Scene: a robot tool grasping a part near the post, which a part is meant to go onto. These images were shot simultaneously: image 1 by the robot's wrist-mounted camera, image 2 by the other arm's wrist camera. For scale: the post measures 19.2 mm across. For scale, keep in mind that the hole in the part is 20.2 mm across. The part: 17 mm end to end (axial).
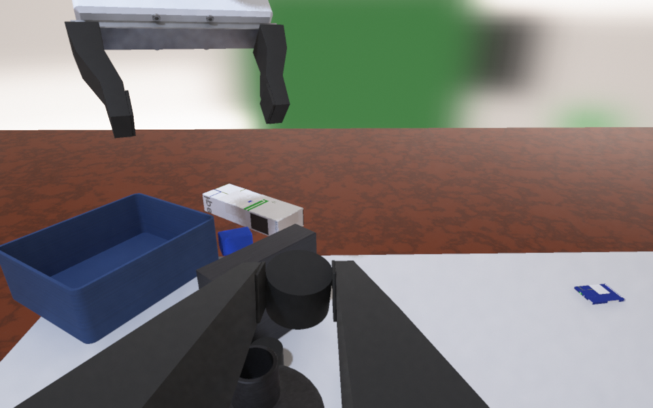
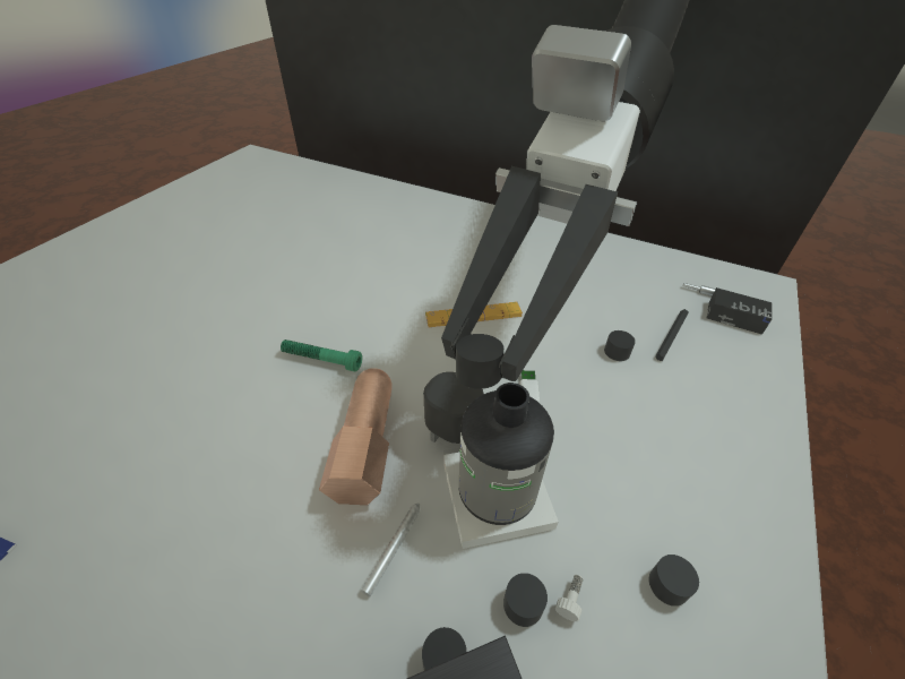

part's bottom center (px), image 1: [297, 305]
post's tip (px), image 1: [252, 362]
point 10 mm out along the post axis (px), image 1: [250, 342]
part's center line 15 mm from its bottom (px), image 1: [299, 275]
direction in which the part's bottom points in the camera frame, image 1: [-0.08, 0.84, 0.53]
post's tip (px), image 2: [512, 395]
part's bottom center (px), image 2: [478, 374]
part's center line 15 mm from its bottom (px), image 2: [479, 350]
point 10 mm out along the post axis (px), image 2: [514, 383]
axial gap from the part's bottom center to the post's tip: 18.8 mm
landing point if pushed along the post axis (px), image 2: [476, 396]
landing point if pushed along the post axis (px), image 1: [298, 343]
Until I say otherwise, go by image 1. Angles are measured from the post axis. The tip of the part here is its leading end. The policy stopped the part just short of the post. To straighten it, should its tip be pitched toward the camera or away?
Its tip should be pitched toward the camera.
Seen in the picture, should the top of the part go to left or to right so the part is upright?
left
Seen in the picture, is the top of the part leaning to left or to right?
right
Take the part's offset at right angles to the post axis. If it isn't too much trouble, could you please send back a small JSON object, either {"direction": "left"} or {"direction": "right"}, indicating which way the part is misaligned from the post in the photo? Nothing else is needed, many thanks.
{"direction": "right"}
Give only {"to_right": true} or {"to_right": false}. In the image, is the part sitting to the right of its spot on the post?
{"to_right": true}
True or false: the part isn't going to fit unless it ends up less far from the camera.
True
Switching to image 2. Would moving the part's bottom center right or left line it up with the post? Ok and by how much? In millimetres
right, 19.2 mm
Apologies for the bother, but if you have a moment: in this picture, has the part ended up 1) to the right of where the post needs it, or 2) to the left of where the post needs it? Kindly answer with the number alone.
2
